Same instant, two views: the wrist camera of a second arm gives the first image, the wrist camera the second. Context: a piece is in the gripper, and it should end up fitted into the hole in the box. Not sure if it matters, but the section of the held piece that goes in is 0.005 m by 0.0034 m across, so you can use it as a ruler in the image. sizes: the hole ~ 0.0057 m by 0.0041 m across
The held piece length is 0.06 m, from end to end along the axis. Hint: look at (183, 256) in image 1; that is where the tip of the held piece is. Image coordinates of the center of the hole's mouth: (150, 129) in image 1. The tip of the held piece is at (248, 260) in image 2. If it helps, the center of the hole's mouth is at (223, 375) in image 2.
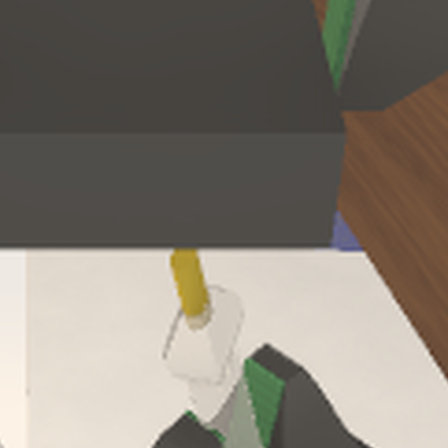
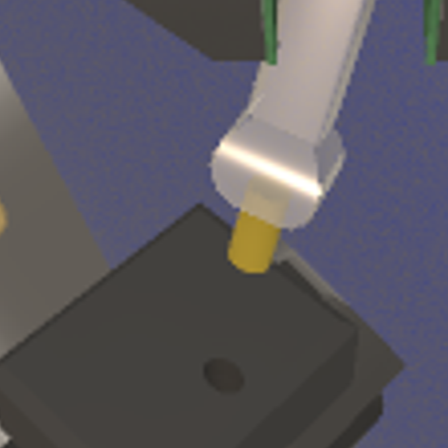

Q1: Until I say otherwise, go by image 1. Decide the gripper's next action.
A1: Tilt the piece's tail end 12° left and 4° toward the camera, pivoting on its leading end. Roll it 20° clockwise, as seen from its tail end. Shift the piece 4 mm left. Then slide it straight in.
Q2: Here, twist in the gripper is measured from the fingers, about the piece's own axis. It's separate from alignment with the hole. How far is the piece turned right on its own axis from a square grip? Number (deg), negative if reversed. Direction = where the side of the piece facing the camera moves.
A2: 20
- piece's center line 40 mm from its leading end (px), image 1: (232, 436)
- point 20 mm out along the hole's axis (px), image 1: (149, 257)
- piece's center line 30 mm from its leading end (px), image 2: (309, 59)
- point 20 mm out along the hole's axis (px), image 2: (221, 283)
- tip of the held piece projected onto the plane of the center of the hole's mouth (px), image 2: (247, 353)
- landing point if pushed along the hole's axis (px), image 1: (186, 129)
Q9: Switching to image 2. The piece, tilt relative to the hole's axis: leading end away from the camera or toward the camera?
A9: toward
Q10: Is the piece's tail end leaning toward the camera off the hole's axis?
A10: no
